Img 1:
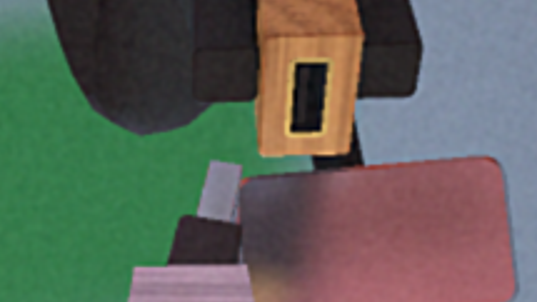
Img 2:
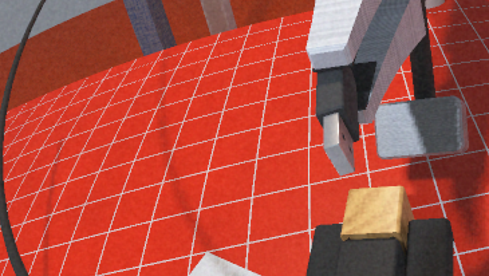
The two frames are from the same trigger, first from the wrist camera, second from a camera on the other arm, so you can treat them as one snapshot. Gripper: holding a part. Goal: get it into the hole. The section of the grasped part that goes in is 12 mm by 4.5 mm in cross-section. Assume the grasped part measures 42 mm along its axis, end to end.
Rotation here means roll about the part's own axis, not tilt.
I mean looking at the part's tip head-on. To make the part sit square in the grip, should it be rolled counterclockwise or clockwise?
Clockwise
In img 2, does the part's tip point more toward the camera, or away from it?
Toward
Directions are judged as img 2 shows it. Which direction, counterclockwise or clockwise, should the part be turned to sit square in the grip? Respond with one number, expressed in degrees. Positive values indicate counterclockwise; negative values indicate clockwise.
-4
